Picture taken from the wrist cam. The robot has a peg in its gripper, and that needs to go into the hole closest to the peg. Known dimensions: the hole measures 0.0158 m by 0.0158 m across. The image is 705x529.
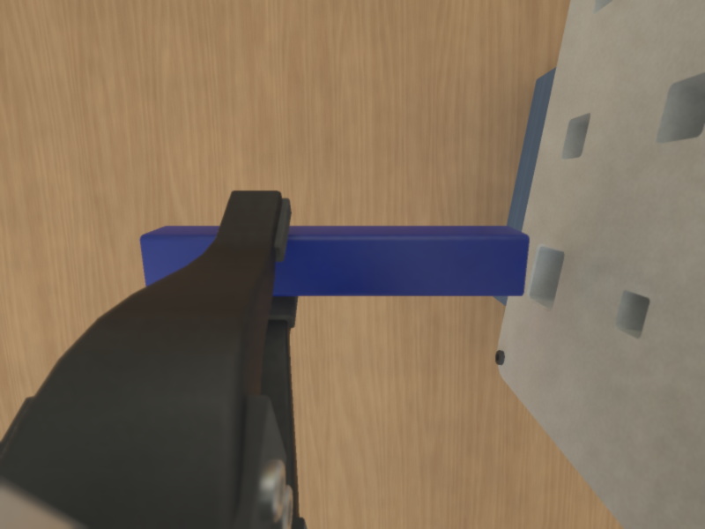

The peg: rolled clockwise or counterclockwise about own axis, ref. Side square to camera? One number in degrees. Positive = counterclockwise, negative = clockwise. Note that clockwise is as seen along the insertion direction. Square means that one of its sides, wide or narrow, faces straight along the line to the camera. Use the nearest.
-14
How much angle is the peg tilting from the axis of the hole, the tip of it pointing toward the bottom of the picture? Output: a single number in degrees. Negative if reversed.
-8
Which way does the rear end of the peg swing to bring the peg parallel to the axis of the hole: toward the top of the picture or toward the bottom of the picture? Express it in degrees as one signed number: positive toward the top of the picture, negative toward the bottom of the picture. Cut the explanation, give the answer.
8
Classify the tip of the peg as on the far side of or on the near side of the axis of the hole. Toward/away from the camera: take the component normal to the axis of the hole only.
Near side
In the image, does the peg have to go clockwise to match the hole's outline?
No.
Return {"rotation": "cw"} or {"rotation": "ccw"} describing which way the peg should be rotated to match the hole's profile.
{"rotation": "ccw"}
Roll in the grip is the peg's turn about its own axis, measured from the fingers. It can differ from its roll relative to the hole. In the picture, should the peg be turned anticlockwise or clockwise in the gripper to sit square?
clockwise
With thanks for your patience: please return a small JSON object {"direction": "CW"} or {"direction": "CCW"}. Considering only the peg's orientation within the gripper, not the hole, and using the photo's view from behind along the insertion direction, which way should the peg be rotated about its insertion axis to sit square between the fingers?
{"direction": "CW"}
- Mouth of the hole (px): x=544, y=276
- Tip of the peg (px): x=515, y=259
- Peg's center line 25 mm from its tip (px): x=416, y=259
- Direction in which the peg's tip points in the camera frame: [1.00, 0.00, 0.00]
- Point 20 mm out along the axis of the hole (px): x=473, y=266
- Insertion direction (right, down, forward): [0.99, 0.14, 0.02]
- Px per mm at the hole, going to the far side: 1.7
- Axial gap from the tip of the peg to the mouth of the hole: 13 mm
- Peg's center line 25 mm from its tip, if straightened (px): x=418, y=245
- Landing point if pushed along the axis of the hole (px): x=565, y=266
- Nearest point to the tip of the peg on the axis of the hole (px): x=498, y=269
